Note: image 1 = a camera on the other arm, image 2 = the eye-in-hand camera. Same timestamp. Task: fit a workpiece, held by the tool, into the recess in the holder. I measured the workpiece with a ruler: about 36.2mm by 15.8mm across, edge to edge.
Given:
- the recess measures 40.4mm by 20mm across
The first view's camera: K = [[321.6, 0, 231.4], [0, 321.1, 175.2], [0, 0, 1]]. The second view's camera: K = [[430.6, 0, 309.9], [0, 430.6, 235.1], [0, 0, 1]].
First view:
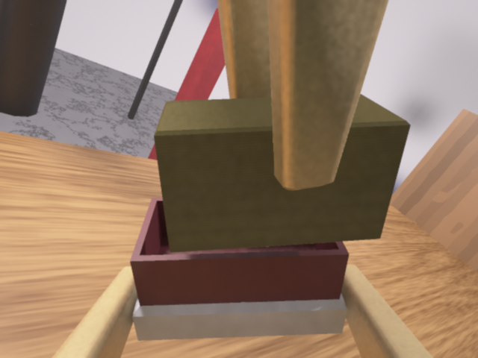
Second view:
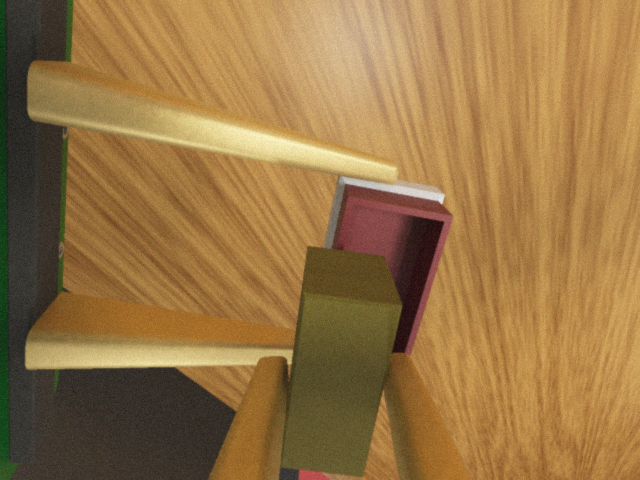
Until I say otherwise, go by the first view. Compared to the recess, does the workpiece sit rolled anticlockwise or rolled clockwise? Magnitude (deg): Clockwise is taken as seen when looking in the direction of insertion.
Anticlockwise, 3.0°

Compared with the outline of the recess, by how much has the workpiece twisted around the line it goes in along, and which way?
Anticlockwise, 3.0°.

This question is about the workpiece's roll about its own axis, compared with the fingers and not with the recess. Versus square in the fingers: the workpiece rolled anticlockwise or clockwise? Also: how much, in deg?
Clockwise, 10.2°

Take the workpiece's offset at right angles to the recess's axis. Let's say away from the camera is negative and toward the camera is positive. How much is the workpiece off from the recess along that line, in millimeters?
+8.9 mm

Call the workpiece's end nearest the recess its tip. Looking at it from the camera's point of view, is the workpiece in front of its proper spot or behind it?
front

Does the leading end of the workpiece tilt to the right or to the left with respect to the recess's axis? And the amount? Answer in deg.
0.0°

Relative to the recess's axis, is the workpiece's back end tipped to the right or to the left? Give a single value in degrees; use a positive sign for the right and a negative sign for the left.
0.0
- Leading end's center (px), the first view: (268, 220)
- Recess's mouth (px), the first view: (237, 222)
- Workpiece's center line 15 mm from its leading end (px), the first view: (272, 148)
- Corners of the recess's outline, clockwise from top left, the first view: (156, 200), (314, 196), (339, 249), (139, 255)
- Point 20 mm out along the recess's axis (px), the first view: (237, 141)
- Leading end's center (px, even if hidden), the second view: (333, 326)
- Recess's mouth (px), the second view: (377, 295)
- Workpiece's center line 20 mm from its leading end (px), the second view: (335, 387)
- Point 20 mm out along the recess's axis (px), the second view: (390, 345)
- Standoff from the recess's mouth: 7.5 mm
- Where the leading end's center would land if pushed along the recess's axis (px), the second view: (332, 309)
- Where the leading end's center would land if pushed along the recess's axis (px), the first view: (267, 249)

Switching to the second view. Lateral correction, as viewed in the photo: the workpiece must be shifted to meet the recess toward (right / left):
Right

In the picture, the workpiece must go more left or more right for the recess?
More right
